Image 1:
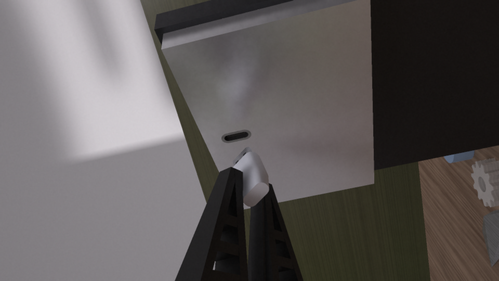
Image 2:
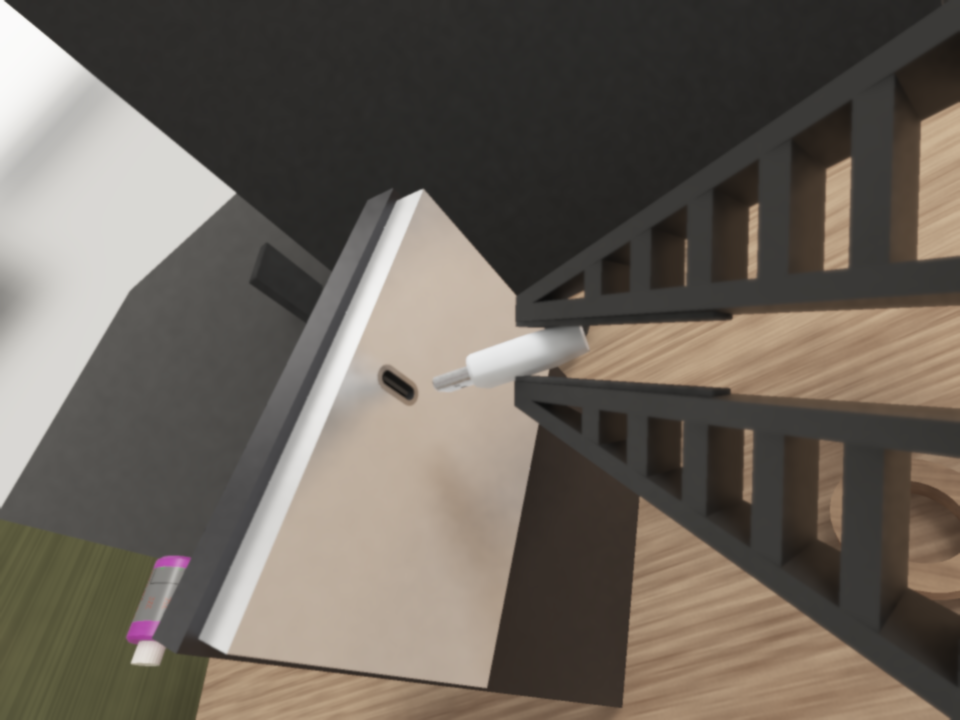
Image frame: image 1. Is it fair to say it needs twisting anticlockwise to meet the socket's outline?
No
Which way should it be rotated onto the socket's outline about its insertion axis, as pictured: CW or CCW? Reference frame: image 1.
CW
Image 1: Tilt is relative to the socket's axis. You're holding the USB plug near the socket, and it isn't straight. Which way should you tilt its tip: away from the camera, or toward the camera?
toward
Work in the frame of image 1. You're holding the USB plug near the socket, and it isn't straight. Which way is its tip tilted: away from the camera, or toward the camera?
away
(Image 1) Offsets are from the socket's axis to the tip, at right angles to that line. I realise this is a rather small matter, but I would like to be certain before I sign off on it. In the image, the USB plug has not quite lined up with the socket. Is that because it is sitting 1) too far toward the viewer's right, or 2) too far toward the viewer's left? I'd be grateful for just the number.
1
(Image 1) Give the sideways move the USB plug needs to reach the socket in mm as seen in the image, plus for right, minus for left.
-1.4 mm
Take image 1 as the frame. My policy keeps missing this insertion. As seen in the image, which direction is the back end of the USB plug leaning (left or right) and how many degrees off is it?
Right, 7 degrees
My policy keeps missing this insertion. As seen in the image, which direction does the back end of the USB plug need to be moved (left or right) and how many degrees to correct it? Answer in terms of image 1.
Left, 7 degrees
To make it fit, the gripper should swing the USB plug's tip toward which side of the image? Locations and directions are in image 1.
Right
